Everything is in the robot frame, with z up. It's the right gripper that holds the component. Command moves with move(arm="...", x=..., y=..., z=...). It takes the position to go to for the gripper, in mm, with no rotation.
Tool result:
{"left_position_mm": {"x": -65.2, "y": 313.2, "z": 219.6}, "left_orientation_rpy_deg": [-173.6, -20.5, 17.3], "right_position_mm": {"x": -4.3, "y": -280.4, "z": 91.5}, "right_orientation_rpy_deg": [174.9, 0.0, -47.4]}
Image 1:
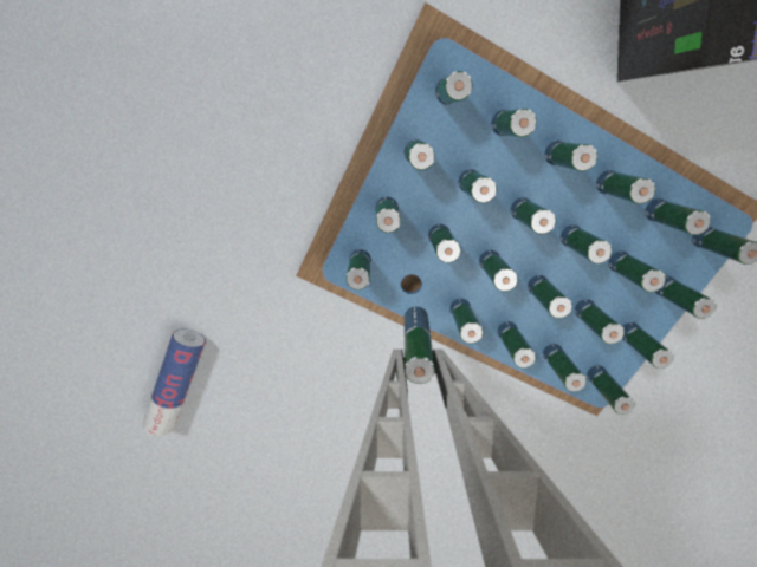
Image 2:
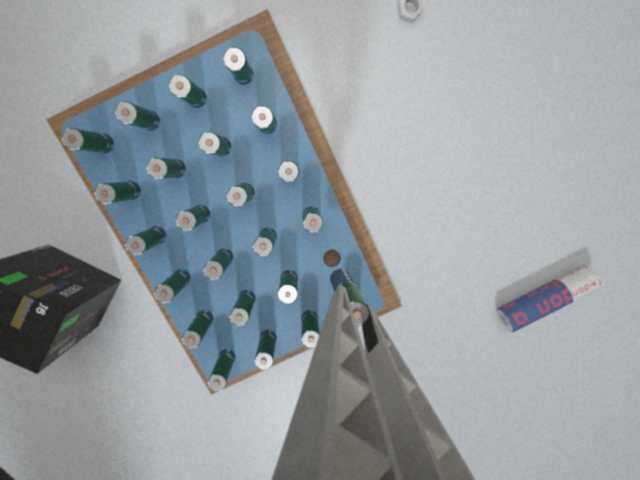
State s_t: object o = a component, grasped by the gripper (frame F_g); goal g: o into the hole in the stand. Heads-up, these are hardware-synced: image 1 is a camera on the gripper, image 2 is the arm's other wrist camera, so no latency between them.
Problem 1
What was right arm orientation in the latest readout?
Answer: [174.9, 0.0, -47.4]

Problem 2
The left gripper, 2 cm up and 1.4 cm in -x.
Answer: move(arm="left", x=-79.2, y=313.2, z=239.6)
